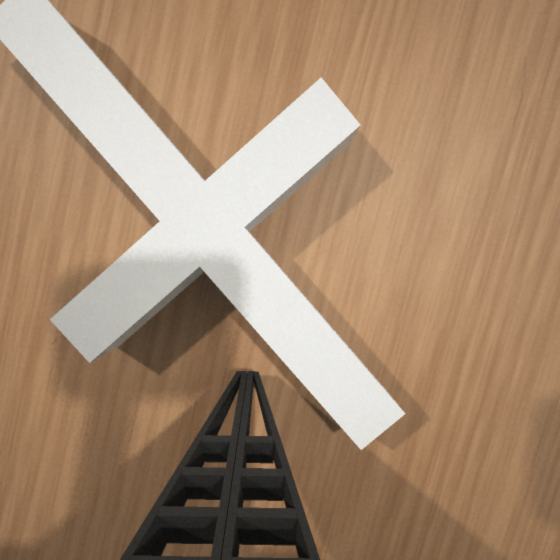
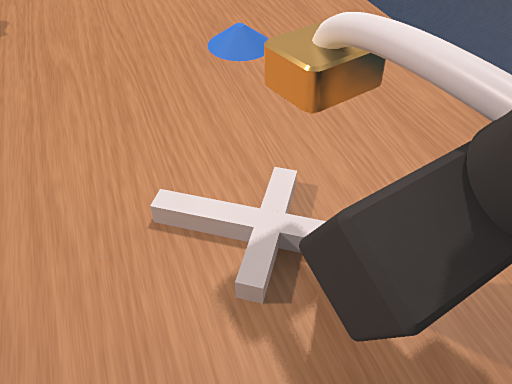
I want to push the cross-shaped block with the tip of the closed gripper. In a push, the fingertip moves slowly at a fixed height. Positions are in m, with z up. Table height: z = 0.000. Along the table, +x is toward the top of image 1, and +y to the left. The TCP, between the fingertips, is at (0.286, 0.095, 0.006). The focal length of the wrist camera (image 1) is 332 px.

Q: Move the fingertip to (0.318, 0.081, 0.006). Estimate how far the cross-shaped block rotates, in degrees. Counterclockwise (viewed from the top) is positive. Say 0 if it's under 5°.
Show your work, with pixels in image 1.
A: The push goes from (247, 375) to (292, 275).
In image 1, it goes mostly up.
The center of mass is at (208, 227).
The push's line passes right of the center of mass.
Pushing up, right of the center of mass, turns it counterclockwise.
Answer: 16

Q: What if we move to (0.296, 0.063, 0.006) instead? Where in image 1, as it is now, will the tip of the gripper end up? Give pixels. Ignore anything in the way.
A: (348, 344)

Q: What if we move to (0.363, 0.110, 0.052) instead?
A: (124, 14)
